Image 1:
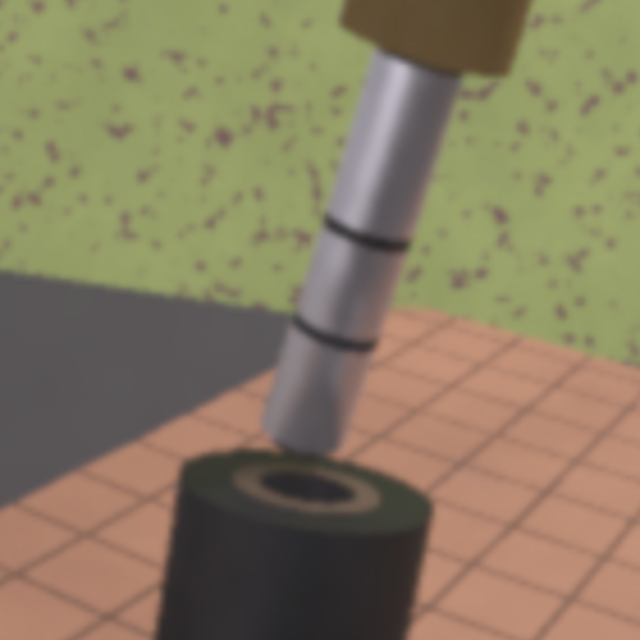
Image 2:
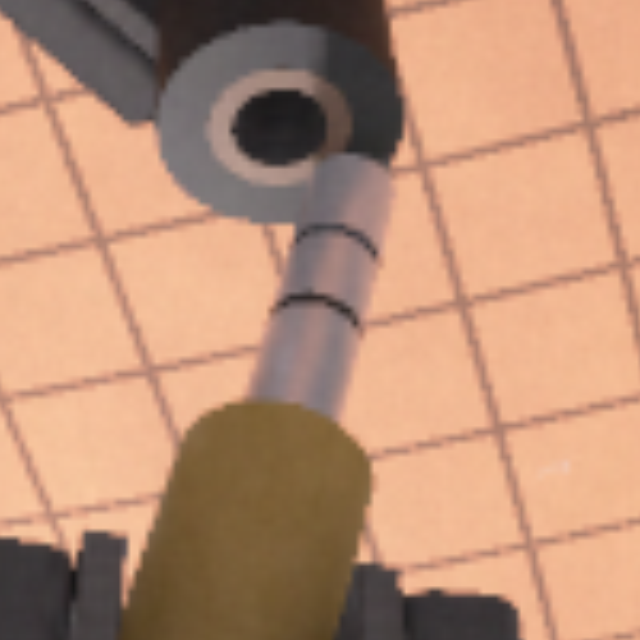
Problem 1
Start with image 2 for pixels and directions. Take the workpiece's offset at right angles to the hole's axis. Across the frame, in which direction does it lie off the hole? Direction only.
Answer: right
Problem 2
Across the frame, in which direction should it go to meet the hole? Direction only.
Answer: left
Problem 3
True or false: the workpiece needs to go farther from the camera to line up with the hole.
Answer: False
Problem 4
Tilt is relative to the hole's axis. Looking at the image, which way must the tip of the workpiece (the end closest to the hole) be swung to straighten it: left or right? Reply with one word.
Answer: left
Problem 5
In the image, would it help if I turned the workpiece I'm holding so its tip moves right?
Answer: No
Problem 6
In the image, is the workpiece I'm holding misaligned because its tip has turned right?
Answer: Yes
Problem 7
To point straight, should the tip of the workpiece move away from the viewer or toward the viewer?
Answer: toward
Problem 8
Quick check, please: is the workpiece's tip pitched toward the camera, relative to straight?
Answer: No
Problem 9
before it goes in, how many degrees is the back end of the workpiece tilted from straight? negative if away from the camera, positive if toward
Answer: +3°
